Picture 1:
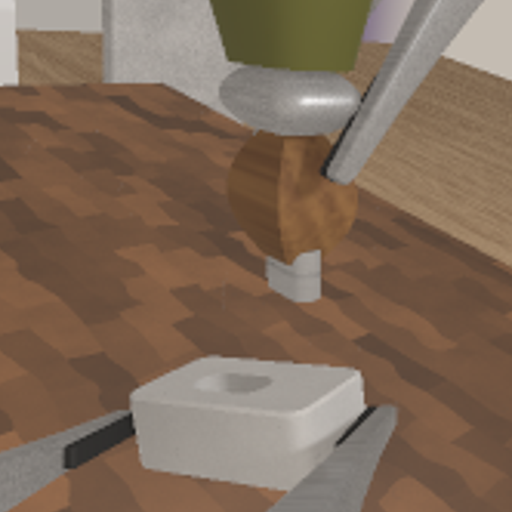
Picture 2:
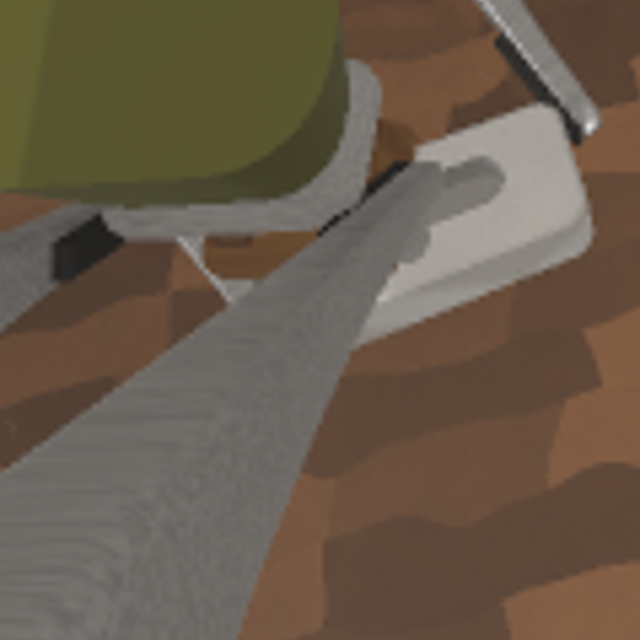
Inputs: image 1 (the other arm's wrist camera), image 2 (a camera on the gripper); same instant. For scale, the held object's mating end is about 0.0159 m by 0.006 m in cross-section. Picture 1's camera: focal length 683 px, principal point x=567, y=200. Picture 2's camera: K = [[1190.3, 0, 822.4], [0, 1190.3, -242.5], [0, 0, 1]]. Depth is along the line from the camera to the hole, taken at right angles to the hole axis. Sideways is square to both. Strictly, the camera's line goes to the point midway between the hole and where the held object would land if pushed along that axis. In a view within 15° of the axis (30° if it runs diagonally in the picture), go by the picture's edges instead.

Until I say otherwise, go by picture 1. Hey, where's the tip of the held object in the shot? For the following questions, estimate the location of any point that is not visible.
x=294, y=291
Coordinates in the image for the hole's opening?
x=232, y=382
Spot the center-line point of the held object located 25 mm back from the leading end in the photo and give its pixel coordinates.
x=292, y=177
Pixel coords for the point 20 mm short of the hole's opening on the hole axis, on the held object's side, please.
x=218, y=291
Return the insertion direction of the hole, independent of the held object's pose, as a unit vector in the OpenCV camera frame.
[0.06, 0.98, 0.16]
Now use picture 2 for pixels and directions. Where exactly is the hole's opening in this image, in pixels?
x=448, y=193
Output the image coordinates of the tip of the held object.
x=376, y=245
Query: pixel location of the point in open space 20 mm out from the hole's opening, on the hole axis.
x=425, y=145
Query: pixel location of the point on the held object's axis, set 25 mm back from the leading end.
x=304, y=190
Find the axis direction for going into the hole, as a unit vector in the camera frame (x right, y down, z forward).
[-0.08, 0.63, 0.77]
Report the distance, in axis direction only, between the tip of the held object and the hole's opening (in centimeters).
1.71
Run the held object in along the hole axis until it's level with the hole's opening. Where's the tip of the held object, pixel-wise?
x=400, y=280
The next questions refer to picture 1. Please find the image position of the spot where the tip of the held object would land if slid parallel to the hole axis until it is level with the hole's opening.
x=304, y=366
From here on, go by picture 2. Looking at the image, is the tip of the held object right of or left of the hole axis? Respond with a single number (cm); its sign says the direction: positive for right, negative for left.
-1.19
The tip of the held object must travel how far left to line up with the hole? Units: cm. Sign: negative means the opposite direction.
-1.19
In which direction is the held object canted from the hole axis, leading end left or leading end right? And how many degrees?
8° right
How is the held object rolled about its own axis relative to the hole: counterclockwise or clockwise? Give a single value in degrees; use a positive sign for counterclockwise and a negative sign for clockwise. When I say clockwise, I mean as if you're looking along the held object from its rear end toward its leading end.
-22
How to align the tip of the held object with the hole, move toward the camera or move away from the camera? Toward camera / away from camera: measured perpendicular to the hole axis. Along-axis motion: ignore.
Away
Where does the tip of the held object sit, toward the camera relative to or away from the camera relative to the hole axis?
Toward
